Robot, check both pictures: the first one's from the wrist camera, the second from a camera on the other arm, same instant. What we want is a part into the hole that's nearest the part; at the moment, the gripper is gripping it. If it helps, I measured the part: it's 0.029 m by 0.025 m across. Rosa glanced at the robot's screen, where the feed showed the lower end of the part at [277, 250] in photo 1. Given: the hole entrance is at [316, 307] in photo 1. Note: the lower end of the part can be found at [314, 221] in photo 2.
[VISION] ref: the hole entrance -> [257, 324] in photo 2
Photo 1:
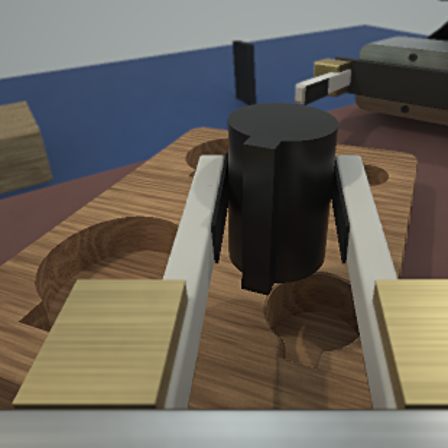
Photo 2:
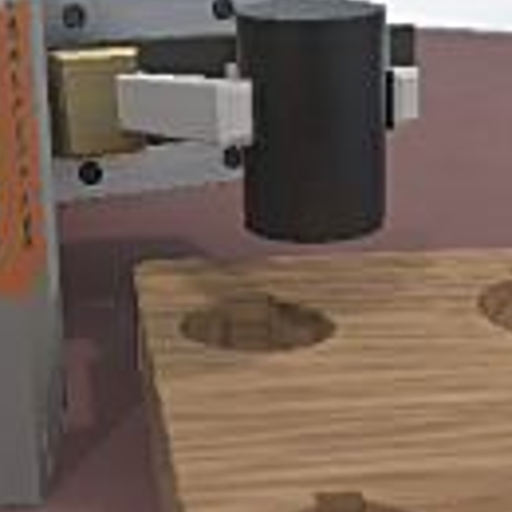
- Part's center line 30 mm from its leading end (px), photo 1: [282, 143]
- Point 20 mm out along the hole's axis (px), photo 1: [317, 247]
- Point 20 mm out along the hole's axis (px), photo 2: [258, 214]
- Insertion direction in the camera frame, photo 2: [-0.02, 0.91, 0.41]
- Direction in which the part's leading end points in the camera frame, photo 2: [0.02, 0.89, 0.46]
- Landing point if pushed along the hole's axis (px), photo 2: [311, 318]
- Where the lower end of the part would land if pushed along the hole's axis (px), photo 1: [278, 303]

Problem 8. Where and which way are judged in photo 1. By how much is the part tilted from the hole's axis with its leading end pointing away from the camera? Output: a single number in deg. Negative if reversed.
-1

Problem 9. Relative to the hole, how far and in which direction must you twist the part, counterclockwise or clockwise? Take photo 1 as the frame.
Twist it 2° clockwise.

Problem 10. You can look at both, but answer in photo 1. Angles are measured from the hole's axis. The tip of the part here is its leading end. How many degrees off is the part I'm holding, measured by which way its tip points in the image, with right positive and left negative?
-3°

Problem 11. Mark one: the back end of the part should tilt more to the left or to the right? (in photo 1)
left

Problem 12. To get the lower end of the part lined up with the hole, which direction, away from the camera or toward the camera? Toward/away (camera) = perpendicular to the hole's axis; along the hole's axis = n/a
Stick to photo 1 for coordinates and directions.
Toward

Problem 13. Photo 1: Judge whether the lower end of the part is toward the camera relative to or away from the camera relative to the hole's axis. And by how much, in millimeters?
Away, 1 mm
